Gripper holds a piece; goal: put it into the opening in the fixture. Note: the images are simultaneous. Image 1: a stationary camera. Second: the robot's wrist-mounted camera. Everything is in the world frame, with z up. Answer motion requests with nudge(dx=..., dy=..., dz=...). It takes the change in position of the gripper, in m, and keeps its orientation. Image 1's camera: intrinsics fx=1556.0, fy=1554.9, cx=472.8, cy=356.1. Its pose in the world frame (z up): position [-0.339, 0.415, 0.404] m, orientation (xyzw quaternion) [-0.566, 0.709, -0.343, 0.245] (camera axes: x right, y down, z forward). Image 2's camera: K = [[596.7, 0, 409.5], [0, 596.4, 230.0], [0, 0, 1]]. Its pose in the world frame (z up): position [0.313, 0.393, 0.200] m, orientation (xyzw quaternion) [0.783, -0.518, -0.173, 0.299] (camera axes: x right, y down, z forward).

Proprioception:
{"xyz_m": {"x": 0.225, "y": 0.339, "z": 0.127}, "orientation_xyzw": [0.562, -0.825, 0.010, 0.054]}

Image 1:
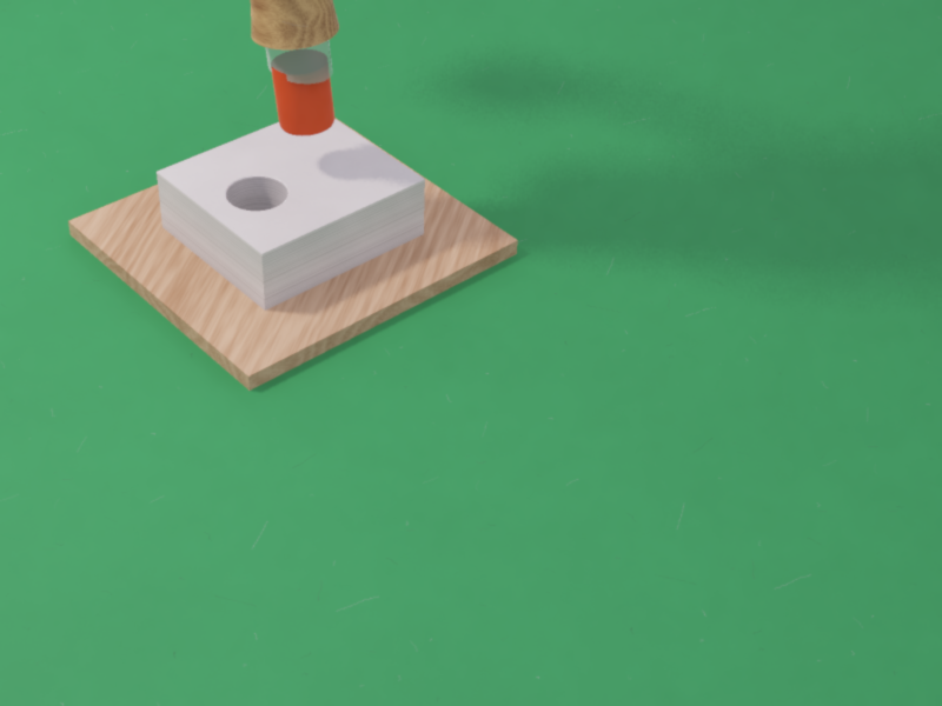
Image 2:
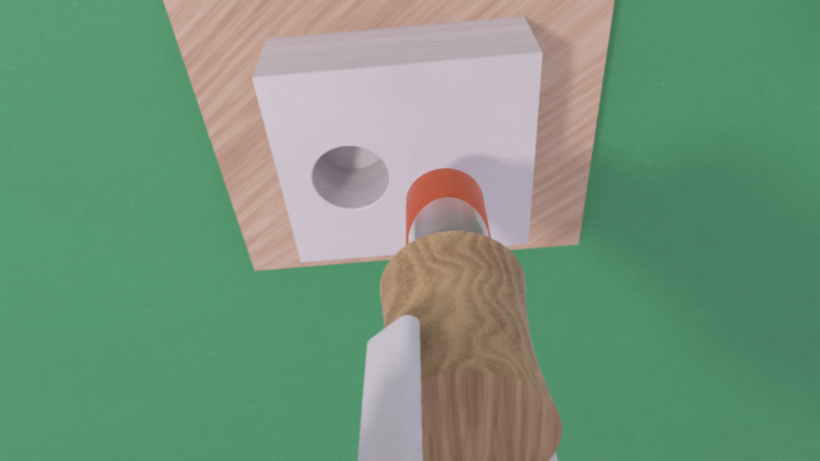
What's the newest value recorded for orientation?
[0.562, -0.825, 0.010, 0.054]

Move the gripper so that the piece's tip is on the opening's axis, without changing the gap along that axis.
nudge(dx=-0.017, dy=0.024, dz=0.000)

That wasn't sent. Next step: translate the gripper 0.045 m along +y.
nudge(dx=0.000, dy=0.045, dz=0.000)
